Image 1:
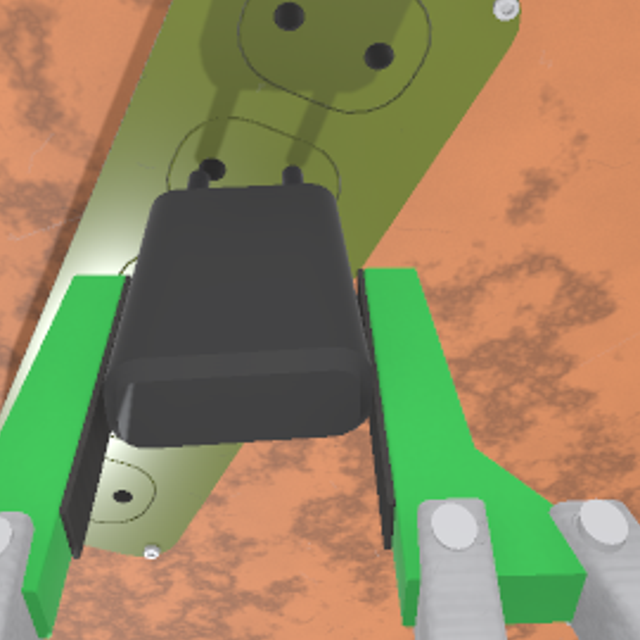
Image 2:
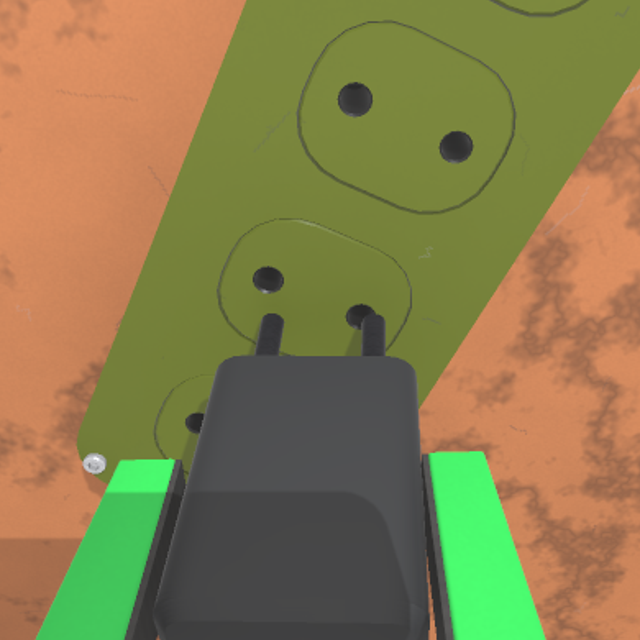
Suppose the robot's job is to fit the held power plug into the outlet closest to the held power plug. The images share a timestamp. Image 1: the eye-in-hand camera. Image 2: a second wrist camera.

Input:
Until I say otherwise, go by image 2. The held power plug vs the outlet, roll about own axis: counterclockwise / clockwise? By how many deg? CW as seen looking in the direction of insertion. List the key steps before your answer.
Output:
Across its tip, its midline runs from [262, 320] to [385, 321]
Matched to the outlet, that would run from [266, 298] to [378, 341]
So it's rolled about 26° counterclockwise
So: 26° counterclockwise
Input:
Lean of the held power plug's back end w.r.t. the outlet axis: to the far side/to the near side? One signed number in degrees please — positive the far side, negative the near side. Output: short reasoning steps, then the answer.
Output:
Tip at [323, 320]
50 mm back along its center line: [299, 558]
If it were straight, that would be at [313, 527]
The difference has a component of 33.9 px to the far side
At about 5.36 px/mm, that's 33.9 / 5.36 = 6.3 mm
Its back end leans asin(6.3 / 50) = 7° that way, so its tip points to the near side
So: 7
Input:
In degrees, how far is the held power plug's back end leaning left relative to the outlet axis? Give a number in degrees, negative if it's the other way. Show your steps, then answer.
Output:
Tip at [323, 320]
50 mm back along its center line: [299, 558]
If it were straight, that would be at [313, 527]
The difference has a component of 12.1 px left
At about 7.61 px/mm, that's 12.1 / 7.61 = 1.6 mm
Its back end leans asin(1.6 / 50) = 2° that way, so its tip points right
So: 2
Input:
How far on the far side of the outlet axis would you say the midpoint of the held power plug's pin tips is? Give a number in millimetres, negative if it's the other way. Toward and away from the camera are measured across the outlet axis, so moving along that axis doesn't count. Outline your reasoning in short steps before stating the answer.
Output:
Image 2: tip at [323, 320], outlet at [315, 298]
Image 1: tip at [246, 175], outlet at [254, 185]
Let g be the gap along the axis, d the offset away from image 2's camera, and s the offset to the right in image 2
s ≈ 1.8 mm
In image 2 it looks 4.0 mm out along the axis: 0.51 g + 0.86 d - 0.01 s = 4.0
In image 1 it looks -1.9 mm out along the axis: 0.58 g - 0.81 d + 0.01 s = -1.9
Solving: g = 1.8 mm, d = 3.6 mm
So: 3.6
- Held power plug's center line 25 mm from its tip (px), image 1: [244, 243]
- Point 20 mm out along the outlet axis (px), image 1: [250, 249]
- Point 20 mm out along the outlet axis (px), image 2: [310, 360]
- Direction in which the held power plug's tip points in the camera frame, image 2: [0.02, -0.58, 0.81]
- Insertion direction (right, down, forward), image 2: [-0.02, -0.48, 0.88]
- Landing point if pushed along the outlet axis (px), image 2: [323, 315]
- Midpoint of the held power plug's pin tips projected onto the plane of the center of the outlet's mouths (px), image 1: [246, 170]
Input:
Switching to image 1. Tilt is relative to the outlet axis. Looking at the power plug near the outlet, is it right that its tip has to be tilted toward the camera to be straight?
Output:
Yes
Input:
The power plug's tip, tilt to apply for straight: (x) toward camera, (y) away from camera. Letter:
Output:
x
